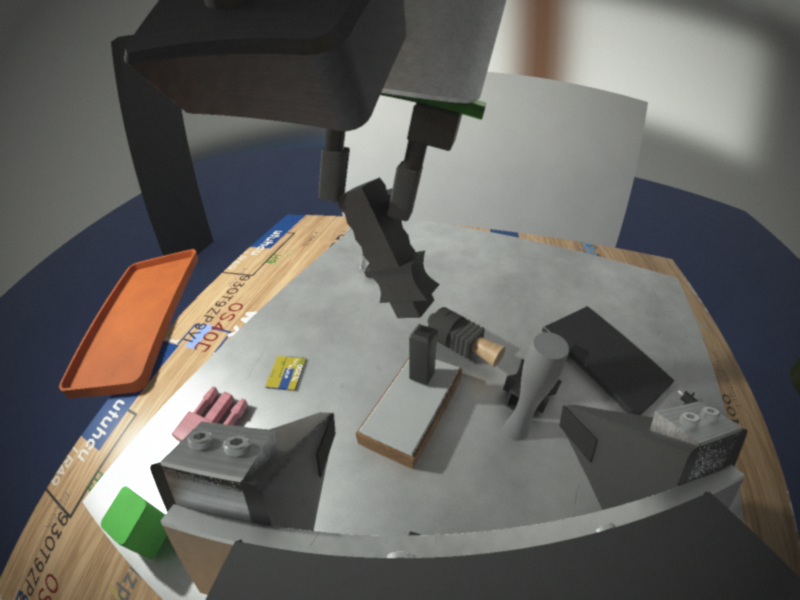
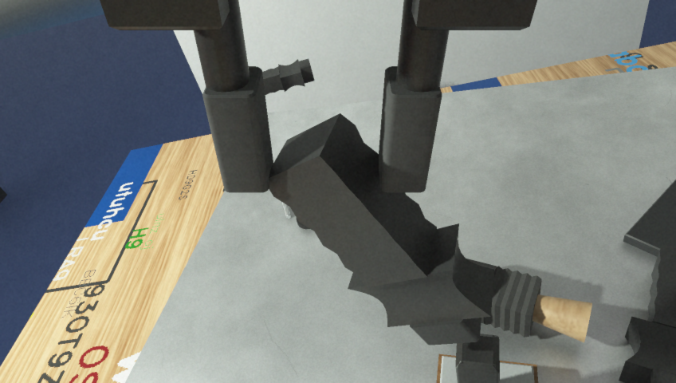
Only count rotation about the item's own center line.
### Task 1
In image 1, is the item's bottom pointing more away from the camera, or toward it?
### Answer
away
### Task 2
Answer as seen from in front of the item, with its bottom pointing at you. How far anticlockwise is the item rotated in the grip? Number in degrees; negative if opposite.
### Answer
+21
